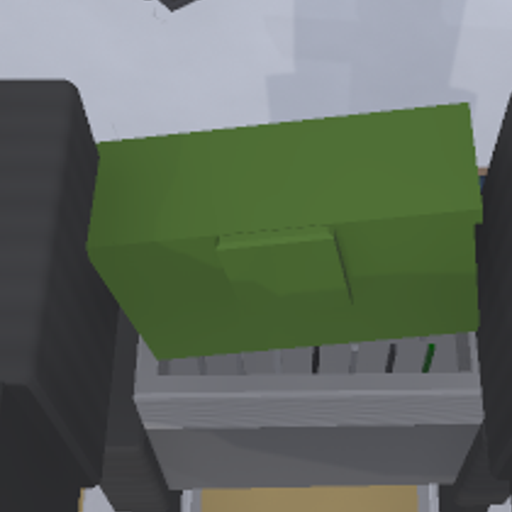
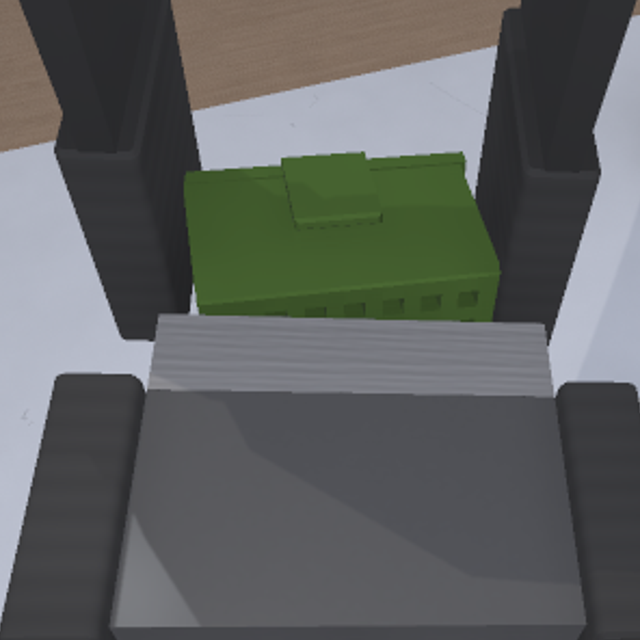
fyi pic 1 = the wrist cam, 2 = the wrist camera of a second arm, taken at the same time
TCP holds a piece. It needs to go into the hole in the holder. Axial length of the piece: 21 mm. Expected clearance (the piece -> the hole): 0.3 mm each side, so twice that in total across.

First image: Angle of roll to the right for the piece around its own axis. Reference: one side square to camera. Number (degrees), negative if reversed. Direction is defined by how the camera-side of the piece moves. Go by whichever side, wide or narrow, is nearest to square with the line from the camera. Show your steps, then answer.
Across its leading end, its midline runs from [162, 314] to [474, 285]
Square to the camera, that would run from [164, 350] to [464, 250]
So it's rolled about 15° to the left
Final answer: -15

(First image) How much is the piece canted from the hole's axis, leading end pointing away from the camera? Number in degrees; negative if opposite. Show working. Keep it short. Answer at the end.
Leading end at [316, 300]
20 mm back along its center line: [277, 183]
If it were straight, that would be at [320, 191]
The difference has a component of 9.6 px further from the camera
At about 9.75 px/mm, that's 9.6 / 9.75 = 1.0 mm
Its tail end leans asin(1.0 / 20) = 3° that way, so its leading end points nearer to the camera
Final answer: -3
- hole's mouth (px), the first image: [316, 324]
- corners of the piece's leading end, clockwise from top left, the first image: [166, 270], [469, 240], [479, 332], [157, 361]
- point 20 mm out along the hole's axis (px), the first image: [319, 227]
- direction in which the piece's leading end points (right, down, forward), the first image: [0.12, 0.56, 0.82]
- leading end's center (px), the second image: [354, 325]
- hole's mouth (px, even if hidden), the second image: [355, 369]
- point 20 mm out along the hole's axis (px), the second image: [356, 236]
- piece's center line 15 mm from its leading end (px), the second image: [332, 236]
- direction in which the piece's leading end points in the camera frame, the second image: [0.22, 0.82, -0.52]
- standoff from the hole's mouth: 6.0 mm
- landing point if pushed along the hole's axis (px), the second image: [354, 368]
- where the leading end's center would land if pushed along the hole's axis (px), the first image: [315, 325]
